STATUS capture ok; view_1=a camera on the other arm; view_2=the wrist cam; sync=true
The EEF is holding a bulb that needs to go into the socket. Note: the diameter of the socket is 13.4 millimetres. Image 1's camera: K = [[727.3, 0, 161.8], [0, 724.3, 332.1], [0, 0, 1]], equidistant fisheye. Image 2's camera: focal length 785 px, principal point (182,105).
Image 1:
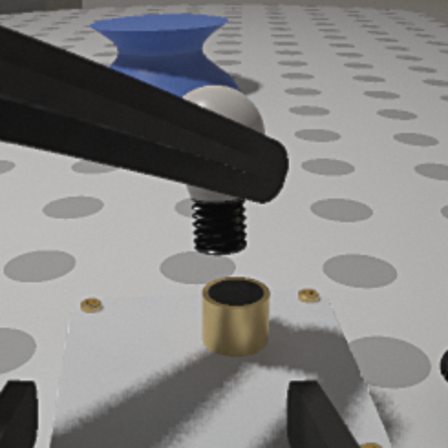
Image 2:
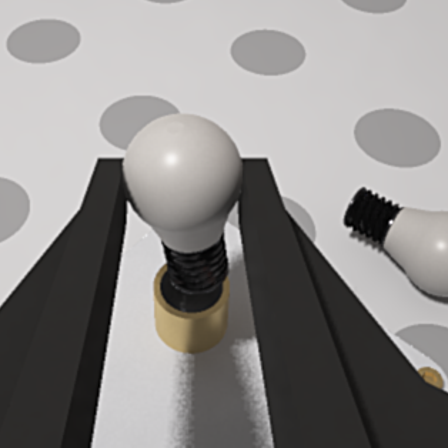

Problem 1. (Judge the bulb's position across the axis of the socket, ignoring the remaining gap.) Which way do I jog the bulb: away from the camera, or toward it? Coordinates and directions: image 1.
away
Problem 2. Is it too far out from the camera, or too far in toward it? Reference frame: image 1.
Too far in toward the camera, 5.9 mm.
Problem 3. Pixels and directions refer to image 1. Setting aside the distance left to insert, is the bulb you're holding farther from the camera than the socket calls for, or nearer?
Nearer
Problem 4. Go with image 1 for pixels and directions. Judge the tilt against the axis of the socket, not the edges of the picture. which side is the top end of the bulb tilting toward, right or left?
left
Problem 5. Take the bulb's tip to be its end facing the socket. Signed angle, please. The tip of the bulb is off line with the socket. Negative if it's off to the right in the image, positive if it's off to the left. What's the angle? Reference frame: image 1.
-2°
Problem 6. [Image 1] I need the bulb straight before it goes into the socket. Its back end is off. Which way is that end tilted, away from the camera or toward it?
Away from the camera.
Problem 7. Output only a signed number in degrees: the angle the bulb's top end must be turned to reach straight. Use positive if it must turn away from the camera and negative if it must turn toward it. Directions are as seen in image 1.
-8
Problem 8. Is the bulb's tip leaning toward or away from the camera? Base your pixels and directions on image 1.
It's leaning toward the camera.
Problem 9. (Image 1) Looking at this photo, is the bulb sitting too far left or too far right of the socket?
It's sitting too far left.
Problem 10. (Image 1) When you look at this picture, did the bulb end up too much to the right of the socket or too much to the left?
left
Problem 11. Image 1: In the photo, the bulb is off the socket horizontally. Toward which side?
The left side
